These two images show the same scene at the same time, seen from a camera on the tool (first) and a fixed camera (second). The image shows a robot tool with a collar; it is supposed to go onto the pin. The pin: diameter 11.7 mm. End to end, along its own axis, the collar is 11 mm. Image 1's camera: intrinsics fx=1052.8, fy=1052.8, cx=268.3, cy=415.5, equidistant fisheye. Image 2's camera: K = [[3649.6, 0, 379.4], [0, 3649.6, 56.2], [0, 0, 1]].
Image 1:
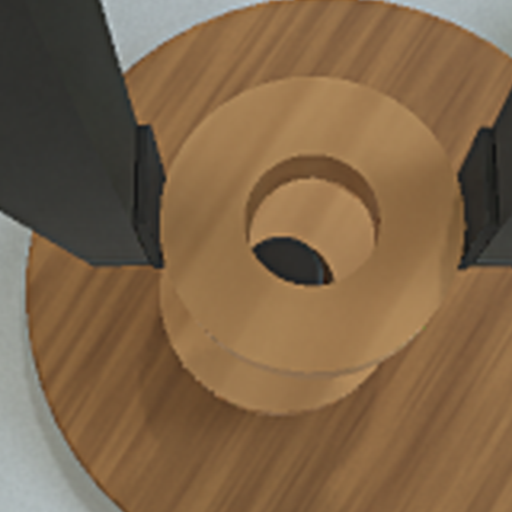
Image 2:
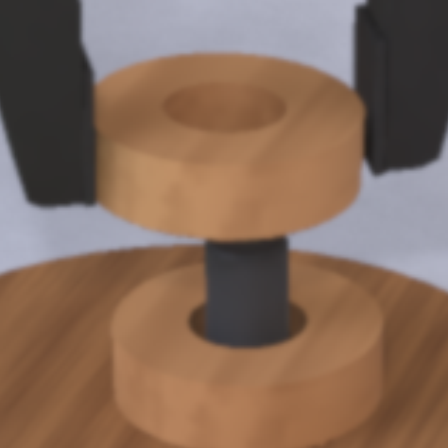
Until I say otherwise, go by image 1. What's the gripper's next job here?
Tilt the collar's top 2 degrees right, pivoting on its leading end. Move the collar 3.9 mm left and 2.9 mm down in the image. Then guide it straight on.
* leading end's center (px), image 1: x=312, y=238
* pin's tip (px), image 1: x=282, y=275
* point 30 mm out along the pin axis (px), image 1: x=284, y=226
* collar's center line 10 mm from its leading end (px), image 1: x=312, y=220
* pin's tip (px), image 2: x=246, y=238
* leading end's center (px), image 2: x=222, y=180
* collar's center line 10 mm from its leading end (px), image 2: x=224, y=112
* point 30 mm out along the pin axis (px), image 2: x=244, y=37
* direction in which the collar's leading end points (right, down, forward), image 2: [-0.04, 0.92, 0.39]
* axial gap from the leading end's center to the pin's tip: 10.6 mm
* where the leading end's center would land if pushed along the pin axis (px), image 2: x=223, y=250
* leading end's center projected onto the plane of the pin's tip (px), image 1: x=309, y=254
